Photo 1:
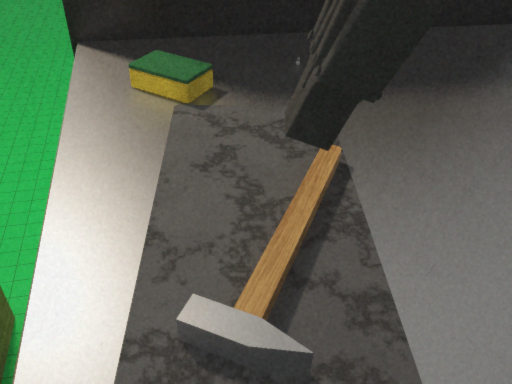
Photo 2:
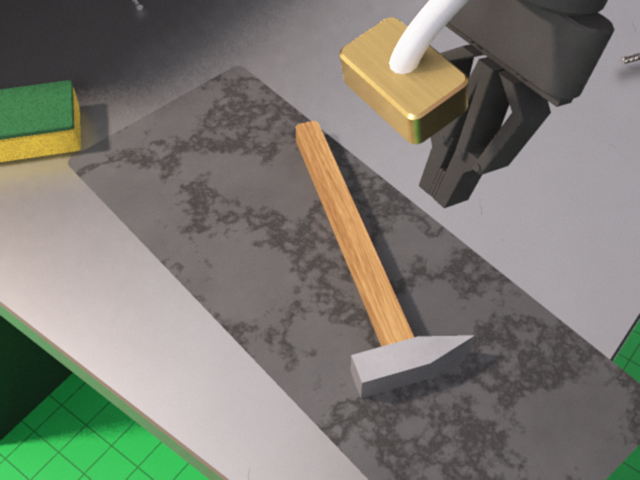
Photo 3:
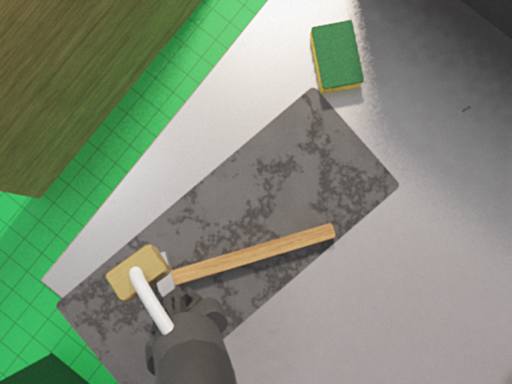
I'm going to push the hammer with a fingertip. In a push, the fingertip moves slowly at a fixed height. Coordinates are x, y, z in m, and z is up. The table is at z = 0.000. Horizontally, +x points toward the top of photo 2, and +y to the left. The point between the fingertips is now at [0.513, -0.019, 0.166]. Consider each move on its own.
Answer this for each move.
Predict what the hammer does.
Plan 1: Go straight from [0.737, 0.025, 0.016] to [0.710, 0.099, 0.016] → It slides, and turns counterclockwise by about 10° (seen from above).
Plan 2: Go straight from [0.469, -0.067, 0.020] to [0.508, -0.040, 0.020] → It slides, and turns counterclockwise by about 25° (seen from above).
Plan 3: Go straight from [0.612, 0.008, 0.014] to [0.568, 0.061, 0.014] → It slides, and turns counterclockwise by about 30° (seen from above).
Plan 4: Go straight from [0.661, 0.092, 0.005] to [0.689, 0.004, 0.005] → It slides, and turns clockwise by about 25° (seen from above).
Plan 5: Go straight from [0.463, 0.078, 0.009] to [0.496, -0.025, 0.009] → It slides, and turns counterclockwise by about 35° (seen from above).
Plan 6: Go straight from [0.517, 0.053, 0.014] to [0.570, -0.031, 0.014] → It slides, and turns clockwise by about 50° (seen from above).
